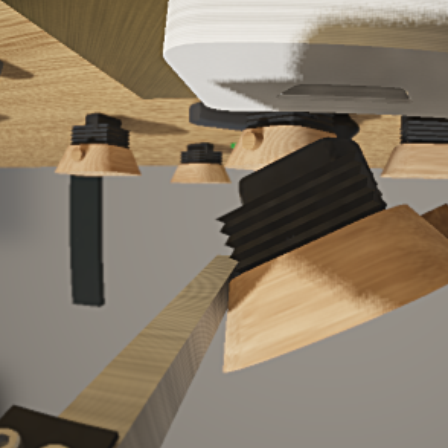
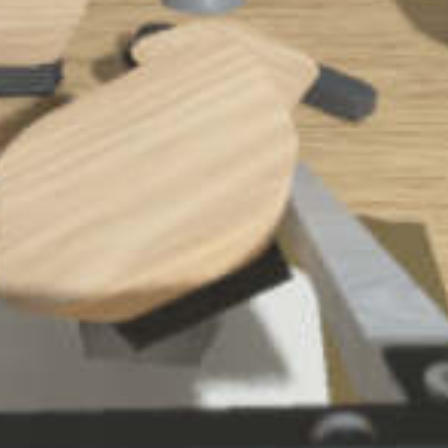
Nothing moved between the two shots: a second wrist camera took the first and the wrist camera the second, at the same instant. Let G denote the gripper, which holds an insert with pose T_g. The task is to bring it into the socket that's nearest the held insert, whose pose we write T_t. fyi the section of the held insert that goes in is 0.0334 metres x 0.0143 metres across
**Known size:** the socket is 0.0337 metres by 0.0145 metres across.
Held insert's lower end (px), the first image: (289, 163)
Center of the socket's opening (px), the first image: (348, 93)
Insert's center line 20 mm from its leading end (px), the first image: (322, 241)
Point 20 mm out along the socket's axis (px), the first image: (347, 175)
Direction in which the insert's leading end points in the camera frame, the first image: [-0.39, -0.90, 0.19]
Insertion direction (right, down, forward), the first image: [0.02, -1.00, 0.00]
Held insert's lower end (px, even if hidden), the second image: (209, 279)
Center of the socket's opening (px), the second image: (144, 333)
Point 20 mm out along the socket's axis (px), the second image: (141, 264)
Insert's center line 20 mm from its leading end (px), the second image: (168, 222)
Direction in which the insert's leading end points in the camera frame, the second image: [0.46, 0.69, 0.56]
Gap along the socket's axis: 17.6 mm
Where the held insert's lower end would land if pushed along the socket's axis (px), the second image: (208, 339)
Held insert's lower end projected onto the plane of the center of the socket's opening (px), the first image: (290, 91)
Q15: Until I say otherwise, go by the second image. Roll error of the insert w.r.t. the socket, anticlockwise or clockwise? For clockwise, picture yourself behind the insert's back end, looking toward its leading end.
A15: Anticlockwise
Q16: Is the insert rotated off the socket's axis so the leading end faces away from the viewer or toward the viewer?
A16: Away
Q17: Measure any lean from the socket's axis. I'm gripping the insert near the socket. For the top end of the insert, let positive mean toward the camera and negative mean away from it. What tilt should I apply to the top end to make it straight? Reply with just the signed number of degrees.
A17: -11.6
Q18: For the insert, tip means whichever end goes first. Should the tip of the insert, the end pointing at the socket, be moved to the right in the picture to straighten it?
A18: No
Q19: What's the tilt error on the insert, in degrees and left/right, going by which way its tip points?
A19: 24.0° right
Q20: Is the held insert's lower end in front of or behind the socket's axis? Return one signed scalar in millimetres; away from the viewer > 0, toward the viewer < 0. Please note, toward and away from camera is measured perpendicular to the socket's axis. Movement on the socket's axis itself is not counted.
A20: -1.3
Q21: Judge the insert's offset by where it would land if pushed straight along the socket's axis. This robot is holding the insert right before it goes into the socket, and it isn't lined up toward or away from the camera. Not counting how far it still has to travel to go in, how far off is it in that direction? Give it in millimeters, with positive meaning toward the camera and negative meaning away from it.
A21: +1.3 mm
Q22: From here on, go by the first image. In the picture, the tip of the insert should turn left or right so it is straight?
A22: right
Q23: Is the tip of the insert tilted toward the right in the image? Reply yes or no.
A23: no
